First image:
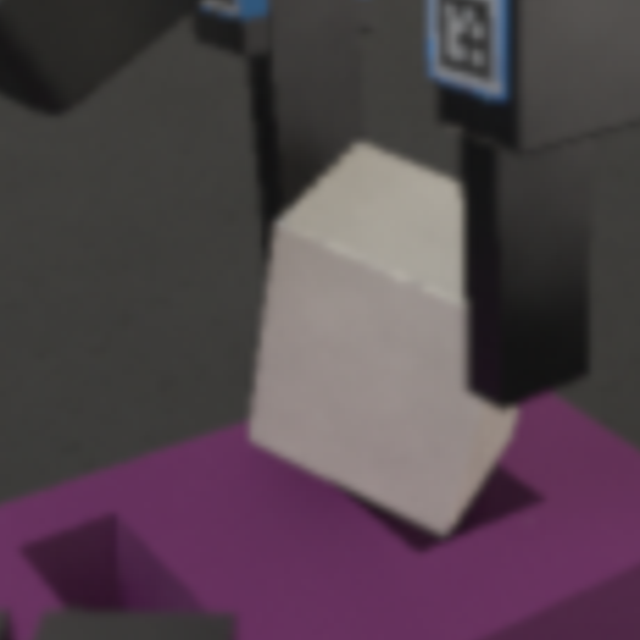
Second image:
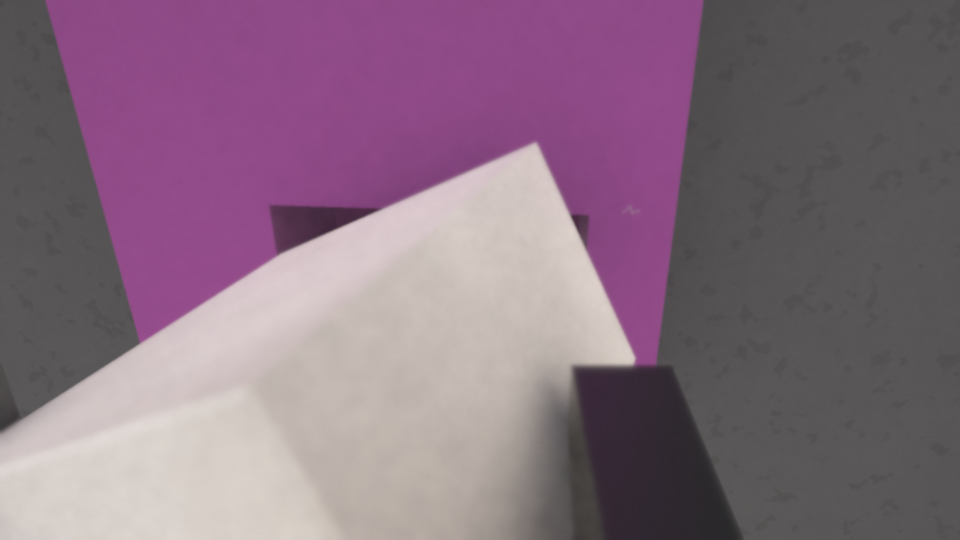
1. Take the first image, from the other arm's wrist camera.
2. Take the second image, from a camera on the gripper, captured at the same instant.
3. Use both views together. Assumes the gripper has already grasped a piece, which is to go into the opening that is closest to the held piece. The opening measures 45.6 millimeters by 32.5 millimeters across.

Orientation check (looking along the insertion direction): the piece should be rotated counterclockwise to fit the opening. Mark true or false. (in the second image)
False

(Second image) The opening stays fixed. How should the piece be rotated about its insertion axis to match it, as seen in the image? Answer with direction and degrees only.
clockwise 28 degrees

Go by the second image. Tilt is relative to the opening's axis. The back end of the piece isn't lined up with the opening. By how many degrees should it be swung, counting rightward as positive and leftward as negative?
+15°

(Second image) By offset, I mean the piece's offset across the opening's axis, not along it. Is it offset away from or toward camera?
Toward

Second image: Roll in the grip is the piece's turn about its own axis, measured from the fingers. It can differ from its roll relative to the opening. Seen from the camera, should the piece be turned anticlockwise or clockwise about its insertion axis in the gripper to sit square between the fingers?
Clockwise

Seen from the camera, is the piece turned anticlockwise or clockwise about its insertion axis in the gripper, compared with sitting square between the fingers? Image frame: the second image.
Anticlockwise

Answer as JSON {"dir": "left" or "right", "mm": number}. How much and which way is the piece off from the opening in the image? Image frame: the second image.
{"dir": "right", "mm": 2}
